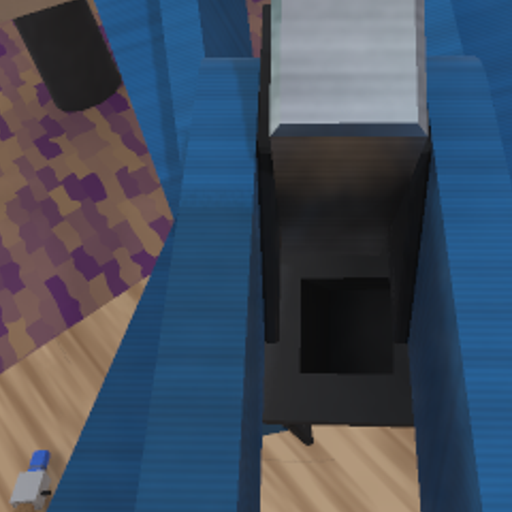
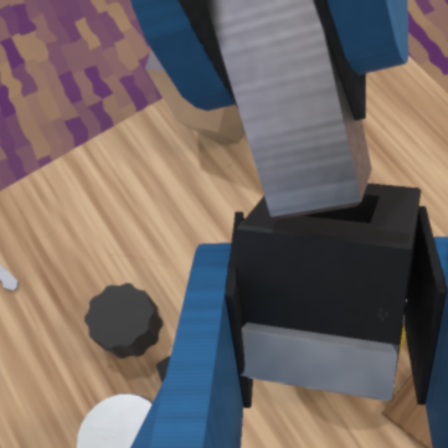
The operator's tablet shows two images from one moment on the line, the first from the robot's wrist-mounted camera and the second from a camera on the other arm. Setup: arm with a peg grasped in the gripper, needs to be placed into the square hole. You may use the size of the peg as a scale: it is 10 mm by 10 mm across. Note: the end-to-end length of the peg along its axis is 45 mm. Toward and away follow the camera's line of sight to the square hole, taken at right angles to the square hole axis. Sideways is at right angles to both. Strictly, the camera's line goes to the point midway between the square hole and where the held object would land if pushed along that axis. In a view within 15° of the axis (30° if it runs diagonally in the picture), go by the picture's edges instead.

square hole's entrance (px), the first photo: (346, 325)
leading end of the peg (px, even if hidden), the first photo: (330, 209)
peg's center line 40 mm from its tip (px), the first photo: (345, 84)
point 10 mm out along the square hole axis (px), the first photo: (321, 318)
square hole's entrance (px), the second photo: (336, 204)
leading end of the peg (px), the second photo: (324, 197)
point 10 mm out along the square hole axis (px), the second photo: (341, 129)
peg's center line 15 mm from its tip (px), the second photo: (290, 59)
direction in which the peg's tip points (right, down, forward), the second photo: [0.26, 0.85, 0.46]
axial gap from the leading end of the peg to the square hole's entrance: 5.2 mm
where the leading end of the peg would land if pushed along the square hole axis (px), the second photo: (322, 240)
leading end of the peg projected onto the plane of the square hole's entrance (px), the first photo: (342, 217)

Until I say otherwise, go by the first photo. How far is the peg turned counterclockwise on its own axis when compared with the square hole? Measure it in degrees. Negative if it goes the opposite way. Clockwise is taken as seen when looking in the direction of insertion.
1

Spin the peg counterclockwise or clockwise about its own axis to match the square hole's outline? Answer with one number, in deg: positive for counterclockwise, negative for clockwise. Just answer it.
-1

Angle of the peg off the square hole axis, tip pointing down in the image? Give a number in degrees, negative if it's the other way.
9

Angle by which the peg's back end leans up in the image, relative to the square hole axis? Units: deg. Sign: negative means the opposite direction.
9

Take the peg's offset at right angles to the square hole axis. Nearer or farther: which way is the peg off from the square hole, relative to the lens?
Farther

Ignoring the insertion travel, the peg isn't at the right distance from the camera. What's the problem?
It's too far from the camera.

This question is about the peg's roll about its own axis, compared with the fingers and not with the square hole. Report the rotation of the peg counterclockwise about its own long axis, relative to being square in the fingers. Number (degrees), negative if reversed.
0

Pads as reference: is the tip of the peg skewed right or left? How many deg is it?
0°

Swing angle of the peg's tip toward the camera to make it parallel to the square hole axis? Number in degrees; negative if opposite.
14

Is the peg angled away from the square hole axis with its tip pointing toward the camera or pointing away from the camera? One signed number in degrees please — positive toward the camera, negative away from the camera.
-14

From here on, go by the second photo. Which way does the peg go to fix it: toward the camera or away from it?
Away from the camera, 11.7 mm.

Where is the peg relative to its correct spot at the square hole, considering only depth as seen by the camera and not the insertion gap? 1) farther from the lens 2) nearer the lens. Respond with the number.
2
